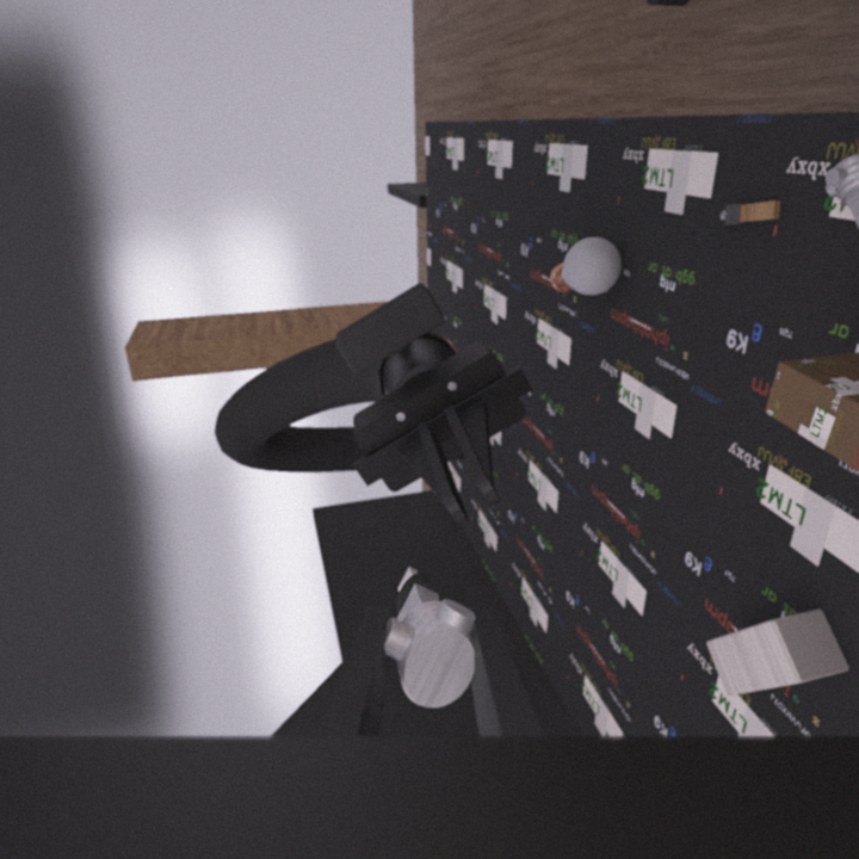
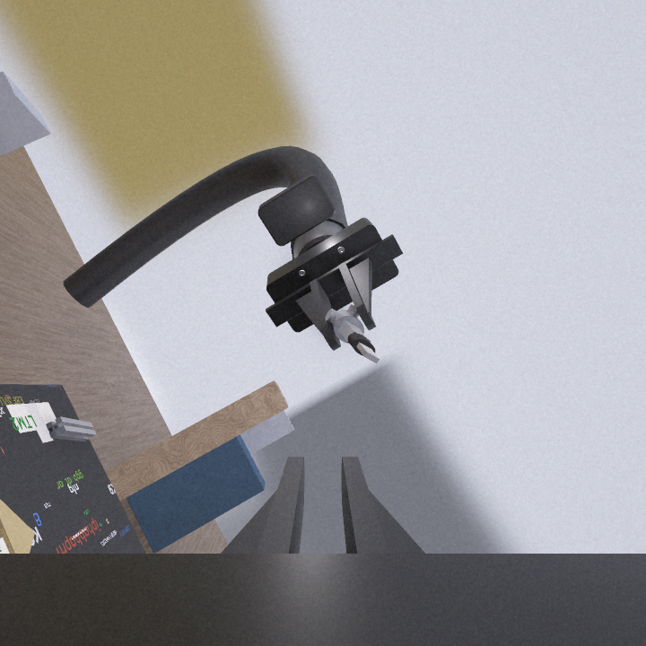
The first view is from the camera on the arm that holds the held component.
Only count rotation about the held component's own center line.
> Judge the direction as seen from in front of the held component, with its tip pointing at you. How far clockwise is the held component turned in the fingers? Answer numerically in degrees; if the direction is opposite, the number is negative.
-27.0
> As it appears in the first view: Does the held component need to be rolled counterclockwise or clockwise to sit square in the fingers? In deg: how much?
counterclockwise, 27.0°
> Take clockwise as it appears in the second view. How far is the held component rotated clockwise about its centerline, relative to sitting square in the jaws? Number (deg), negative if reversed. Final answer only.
-27.0
